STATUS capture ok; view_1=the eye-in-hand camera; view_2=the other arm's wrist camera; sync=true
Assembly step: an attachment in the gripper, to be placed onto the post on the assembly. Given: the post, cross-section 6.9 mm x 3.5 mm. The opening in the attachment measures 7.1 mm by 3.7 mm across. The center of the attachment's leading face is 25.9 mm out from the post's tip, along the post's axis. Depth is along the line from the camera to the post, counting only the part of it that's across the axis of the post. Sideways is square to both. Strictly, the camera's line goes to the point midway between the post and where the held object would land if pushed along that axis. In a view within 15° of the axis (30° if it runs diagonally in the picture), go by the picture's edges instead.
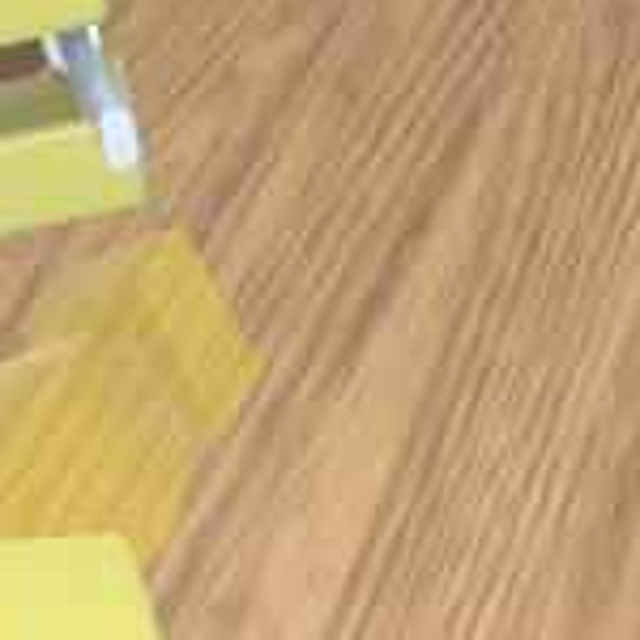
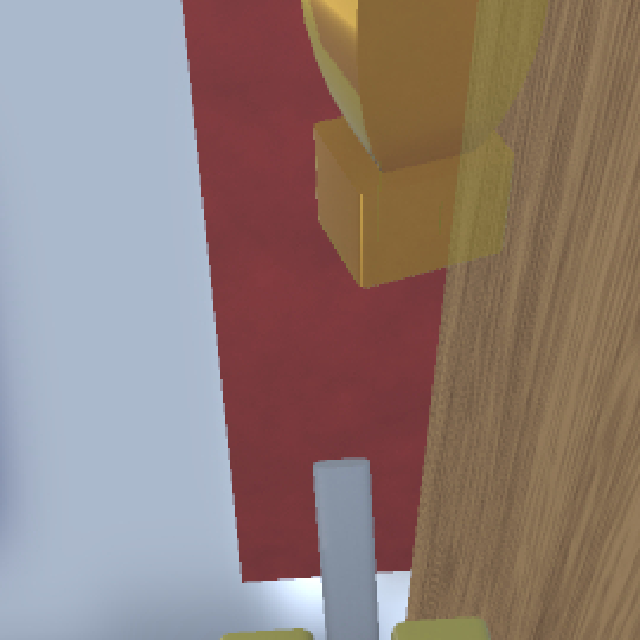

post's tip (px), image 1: (118, 138)
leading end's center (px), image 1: (166, 317)
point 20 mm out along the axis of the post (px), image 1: (149, 205)
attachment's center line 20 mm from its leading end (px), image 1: (80, 431)
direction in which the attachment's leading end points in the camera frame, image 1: [0.47, -0.56, 0.69]
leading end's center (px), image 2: (409, 235)
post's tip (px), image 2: (341, 463)
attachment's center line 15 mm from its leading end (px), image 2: (414, 107)
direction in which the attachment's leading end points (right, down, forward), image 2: [0.00, 0.58, 0.82]
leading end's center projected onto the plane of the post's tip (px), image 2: (417, 461)
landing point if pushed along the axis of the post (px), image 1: (125, 220)
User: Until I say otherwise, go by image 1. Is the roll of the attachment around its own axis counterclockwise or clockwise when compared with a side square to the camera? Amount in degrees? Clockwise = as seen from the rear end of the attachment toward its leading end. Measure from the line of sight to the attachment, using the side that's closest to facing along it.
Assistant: 28 degrees clockwise
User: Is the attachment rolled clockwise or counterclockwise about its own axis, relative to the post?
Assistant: counterclockwise
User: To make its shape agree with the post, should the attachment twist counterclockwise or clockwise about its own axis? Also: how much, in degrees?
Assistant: 18 degrees clockwise
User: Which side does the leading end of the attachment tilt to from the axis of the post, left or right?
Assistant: right
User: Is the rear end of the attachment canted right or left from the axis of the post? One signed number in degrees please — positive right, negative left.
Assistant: -33
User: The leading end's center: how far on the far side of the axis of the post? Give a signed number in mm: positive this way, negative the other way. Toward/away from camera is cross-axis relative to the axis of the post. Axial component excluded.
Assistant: 8.8
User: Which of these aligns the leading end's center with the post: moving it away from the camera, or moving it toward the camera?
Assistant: toward
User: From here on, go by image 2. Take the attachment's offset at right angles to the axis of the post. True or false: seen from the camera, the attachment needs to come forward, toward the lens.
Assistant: False
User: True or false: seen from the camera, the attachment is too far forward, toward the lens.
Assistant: True
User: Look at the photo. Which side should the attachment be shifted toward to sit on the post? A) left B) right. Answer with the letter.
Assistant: A
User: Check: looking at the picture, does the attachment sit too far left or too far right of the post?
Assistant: Too far right
